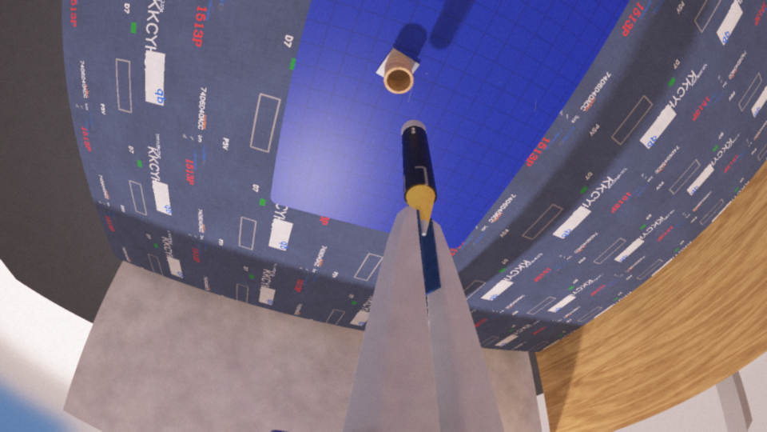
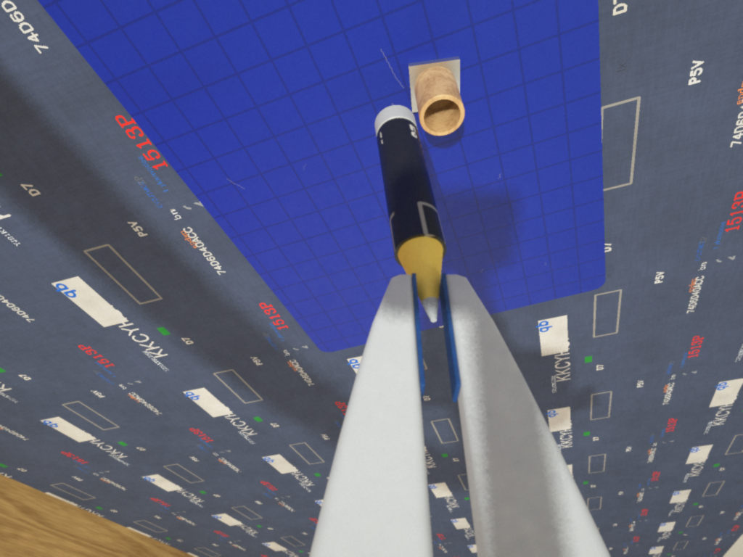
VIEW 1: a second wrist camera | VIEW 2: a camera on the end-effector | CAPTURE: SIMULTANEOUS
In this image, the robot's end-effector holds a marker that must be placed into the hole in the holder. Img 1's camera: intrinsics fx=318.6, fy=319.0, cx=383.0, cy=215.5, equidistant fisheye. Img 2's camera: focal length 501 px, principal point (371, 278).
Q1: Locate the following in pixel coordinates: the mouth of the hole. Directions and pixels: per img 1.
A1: (398, 80)

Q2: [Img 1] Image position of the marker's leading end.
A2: (413, 130)

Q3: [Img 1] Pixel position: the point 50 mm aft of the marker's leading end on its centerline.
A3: (417, 170)

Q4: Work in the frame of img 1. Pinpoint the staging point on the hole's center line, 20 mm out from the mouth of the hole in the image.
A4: (399, 91)

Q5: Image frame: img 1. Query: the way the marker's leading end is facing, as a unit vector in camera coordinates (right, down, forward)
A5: [0.03, -0.67, 0.75]

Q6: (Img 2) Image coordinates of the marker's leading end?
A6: (394, 122)

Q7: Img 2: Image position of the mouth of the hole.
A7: (442, 116)

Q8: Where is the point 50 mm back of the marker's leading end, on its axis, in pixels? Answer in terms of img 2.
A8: (410, 203)

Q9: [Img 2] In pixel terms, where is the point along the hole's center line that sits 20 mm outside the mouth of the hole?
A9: (447, 140)

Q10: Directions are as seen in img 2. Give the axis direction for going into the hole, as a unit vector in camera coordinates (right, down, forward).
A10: [-0.03, -0.74, 0.67]

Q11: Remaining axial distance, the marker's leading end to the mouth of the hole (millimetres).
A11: 27 mm

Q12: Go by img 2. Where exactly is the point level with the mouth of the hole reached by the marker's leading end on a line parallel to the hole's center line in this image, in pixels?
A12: (390, 89)

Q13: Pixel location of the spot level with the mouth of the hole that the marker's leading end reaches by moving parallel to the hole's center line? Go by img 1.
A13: (411, 112)

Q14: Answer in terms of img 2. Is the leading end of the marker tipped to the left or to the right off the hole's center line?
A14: Left

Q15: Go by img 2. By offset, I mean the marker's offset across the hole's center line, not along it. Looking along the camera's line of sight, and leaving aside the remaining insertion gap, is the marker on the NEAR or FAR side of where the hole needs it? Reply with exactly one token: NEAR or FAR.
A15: NEAR

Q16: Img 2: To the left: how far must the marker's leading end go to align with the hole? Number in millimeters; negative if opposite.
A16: -21

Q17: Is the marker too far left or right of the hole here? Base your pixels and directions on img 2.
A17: left

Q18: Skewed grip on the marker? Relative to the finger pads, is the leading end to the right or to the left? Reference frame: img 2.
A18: Left

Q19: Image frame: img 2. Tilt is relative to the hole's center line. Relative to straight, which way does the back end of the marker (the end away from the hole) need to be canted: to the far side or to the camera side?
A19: Camera side

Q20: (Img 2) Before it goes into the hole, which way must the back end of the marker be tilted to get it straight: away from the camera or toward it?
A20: The back end must be tilted 2° toward the camera.
